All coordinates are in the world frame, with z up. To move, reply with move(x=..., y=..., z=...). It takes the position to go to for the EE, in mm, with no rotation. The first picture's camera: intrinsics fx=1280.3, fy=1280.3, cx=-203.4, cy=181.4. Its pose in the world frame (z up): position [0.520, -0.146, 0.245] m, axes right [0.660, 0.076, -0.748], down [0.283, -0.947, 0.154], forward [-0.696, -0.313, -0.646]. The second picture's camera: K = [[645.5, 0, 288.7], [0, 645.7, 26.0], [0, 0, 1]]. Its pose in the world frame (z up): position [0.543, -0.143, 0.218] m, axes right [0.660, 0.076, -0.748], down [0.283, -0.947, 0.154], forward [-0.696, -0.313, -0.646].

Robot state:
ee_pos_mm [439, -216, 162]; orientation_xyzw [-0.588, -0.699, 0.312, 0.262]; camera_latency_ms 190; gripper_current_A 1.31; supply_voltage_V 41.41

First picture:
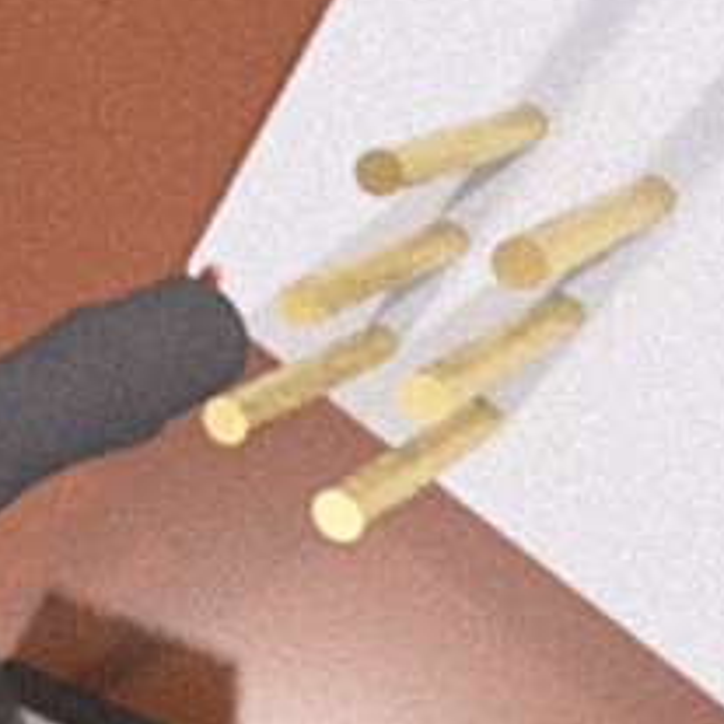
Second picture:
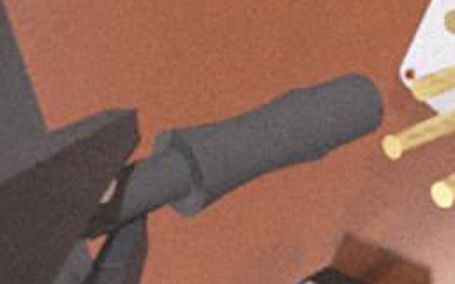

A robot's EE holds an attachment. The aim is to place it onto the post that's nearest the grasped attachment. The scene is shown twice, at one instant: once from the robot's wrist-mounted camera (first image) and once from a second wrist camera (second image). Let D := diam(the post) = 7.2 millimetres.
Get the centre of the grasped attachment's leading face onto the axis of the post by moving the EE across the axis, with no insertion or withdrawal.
move(x=442, y=-216, z=162)
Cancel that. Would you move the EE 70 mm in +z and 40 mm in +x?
move(x=479, y=-216, z=232)
